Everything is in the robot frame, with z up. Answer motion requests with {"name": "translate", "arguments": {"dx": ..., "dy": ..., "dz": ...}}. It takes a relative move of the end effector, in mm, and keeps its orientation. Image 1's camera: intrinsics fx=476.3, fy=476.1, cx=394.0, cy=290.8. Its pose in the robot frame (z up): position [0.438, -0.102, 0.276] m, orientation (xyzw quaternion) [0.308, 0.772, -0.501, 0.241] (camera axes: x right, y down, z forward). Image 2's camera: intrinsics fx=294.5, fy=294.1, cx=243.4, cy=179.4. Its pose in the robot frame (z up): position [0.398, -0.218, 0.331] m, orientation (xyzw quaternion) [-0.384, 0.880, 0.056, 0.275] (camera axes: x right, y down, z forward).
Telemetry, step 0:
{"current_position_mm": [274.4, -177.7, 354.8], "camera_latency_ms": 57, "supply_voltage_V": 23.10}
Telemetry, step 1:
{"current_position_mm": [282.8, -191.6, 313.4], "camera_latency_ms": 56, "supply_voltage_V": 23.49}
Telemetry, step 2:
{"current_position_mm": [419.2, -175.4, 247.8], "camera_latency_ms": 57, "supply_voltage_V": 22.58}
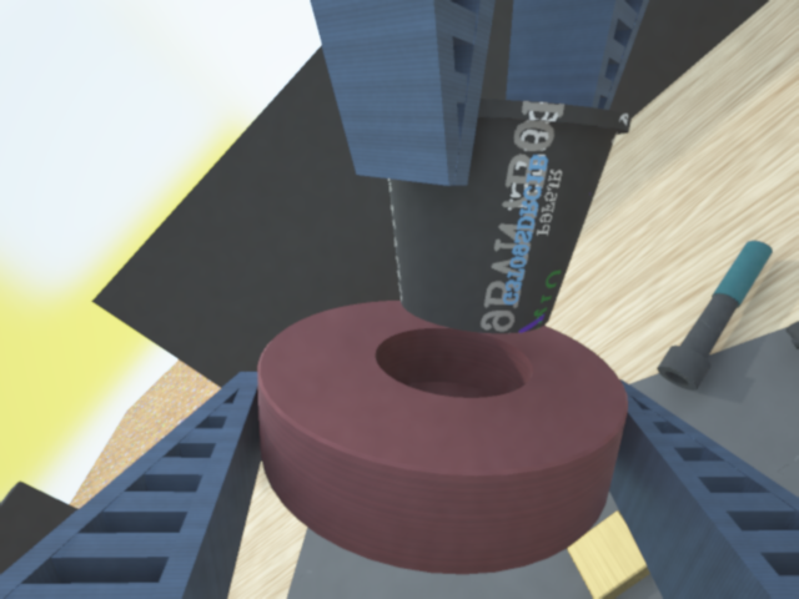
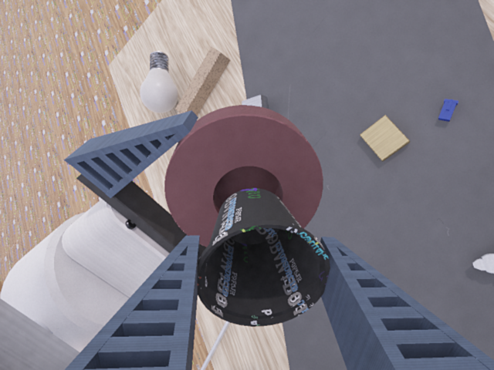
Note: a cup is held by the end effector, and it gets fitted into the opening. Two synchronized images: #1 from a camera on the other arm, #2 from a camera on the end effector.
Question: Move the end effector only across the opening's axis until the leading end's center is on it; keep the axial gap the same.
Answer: {"name": "translate", "arguments": {"dx": 1.6, "dy": -1.5, "dz": 1.8}}
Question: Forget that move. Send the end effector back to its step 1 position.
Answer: {"name": "translate", "arguments": {"dx": -136.4, "dy": -16.2, "dz": 65.6}}
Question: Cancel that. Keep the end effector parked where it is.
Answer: {"name": "translate", "arguments": {"dx": 0.0, "dy": 0.0, "dz": 0.0}}
